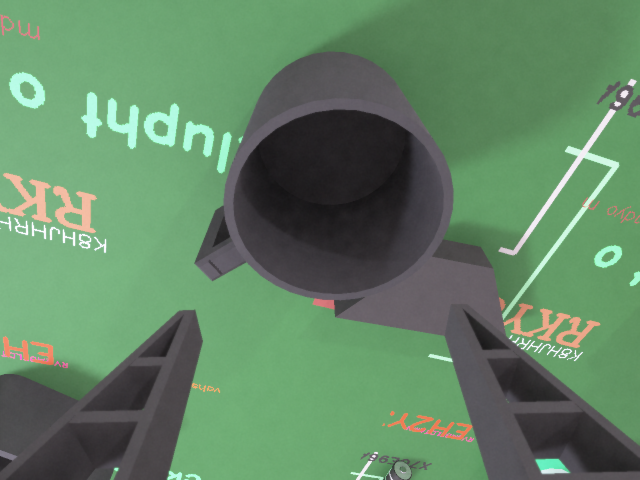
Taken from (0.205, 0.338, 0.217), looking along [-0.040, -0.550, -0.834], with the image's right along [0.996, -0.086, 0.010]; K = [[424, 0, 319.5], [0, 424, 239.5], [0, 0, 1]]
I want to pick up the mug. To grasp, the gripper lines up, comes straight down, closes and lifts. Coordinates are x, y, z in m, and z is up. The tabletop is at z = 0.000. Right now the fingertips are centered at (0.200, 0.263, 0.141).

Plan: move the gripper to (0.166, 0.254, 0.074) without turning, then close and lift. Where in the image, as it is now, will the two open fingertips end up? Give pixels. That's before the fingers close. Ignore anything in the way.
(158, 226) and (313, 222)

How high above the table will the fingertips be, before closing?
0.074 m

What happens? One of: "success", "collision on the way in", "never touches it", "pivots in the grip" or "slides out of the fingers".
success
